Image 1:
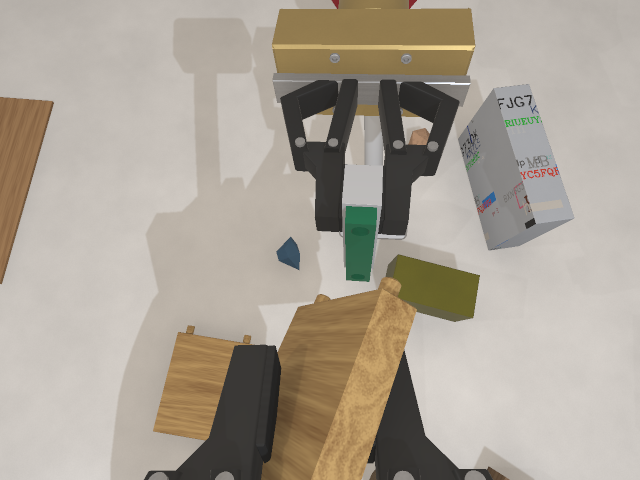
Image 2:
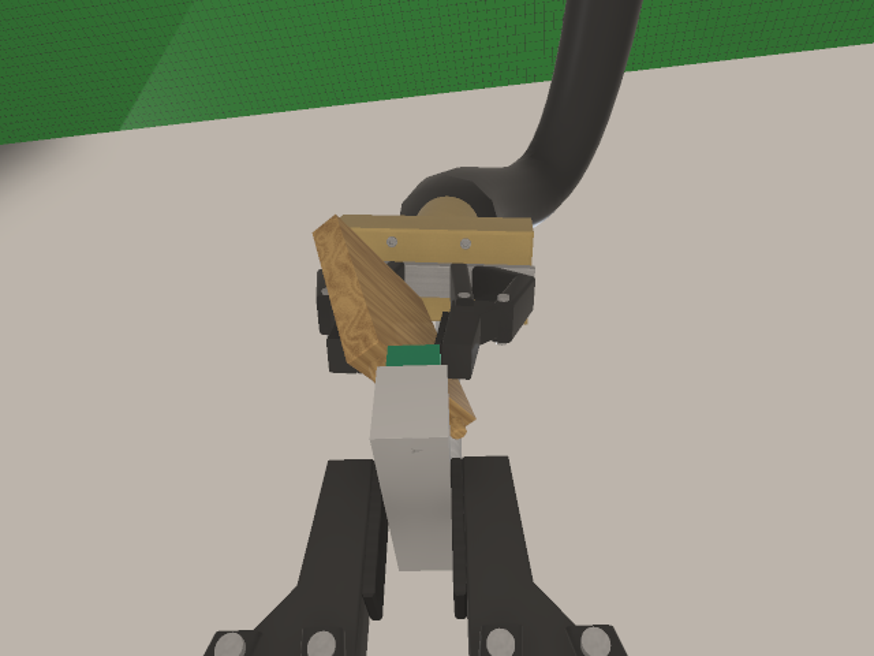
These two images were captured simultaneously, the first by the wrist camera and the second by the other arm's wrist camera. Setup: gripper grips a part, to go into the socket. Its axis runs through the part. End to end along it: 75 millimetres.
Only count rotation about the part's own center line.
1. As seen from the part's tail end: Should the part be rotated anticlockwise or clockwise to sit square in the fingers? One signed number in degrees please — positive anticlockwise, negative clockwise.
31

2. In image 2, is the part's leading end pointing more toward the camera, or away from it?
toward
